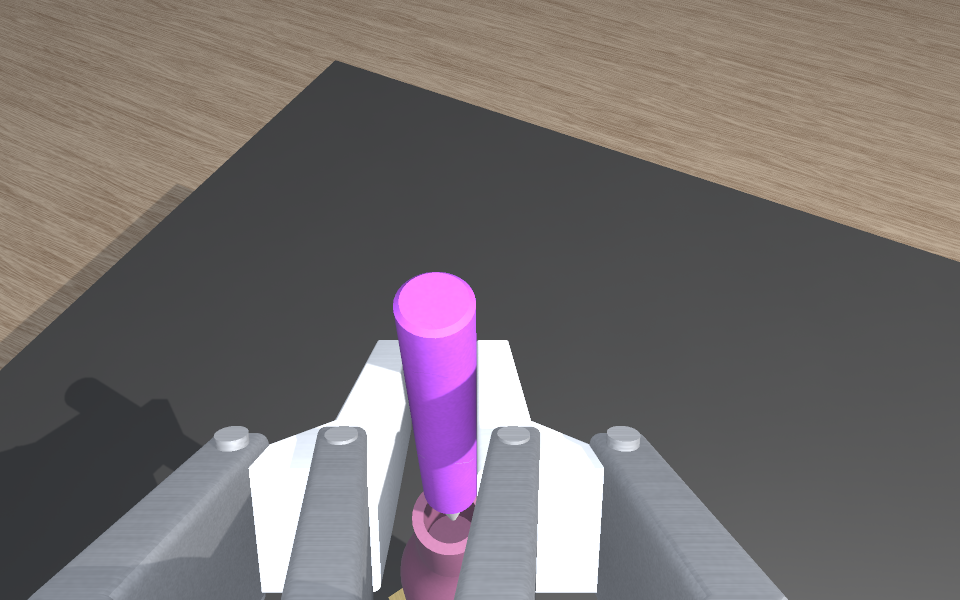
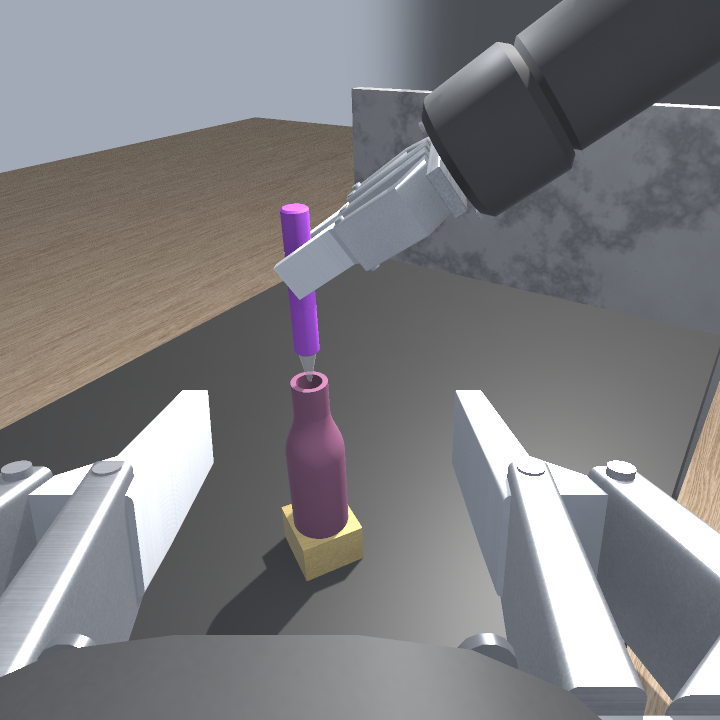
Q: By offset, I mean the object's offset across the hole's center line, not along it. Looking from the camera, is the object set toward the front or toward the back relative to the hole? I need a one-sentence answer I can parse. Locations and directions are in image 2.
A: It is set toward the back.
